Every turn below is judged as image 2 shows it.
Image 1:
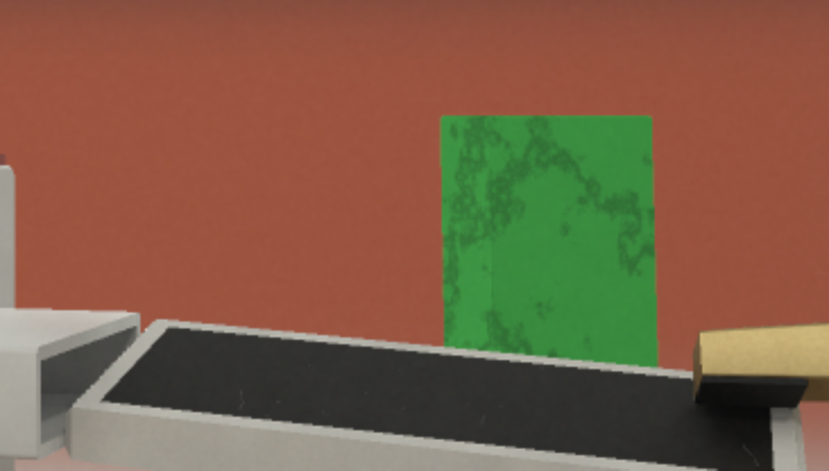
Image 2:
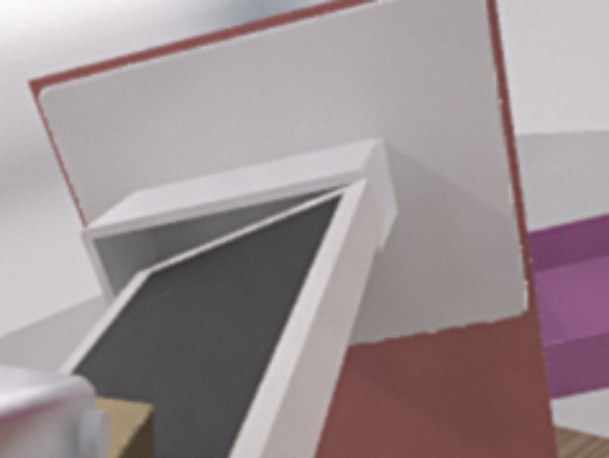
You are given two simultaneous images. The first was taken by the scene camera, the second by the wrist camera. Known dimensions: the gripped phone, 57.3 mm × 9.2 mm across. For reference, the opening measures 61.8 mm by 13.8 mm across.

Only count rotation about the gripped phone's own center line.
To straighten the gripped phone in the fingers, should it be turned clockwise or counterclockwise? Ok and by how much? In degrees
clockwise, 30 degrees
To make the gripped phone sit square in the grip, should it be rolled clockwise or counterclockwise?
clockwise
